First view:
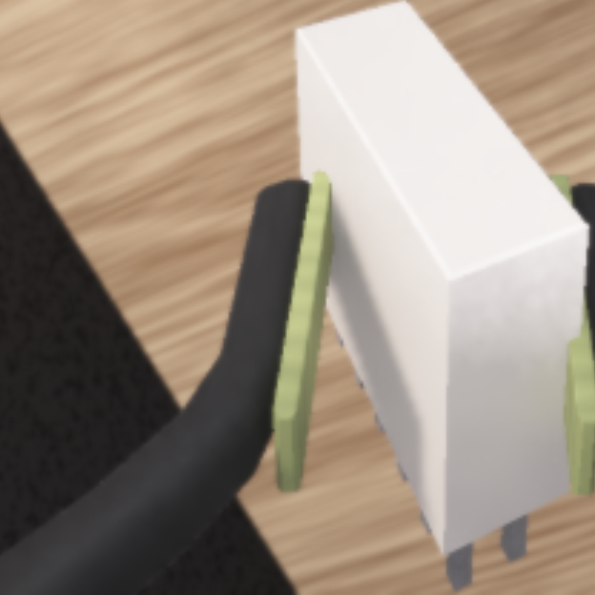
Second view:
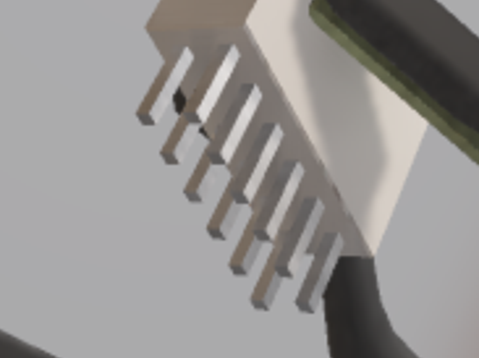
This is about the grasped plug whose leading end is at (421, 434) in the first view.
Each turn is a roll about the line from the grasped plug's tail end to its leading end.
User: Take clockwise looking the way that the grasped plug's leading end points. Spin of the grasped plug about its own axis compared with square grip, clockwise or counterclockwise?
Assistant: counterclockwise
